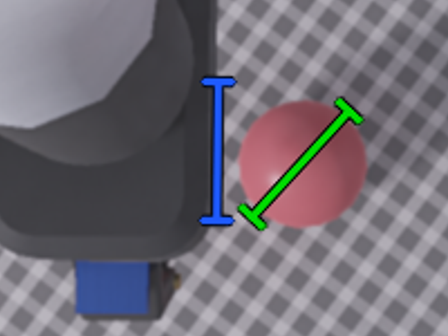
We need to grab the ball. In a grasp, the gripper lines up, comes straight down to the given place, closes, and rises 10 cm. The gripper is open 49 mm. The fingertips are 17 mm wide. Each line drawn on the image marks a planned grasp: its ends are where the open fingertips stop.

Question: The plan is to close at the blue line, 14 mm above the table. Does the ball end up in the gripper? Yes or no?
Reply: No
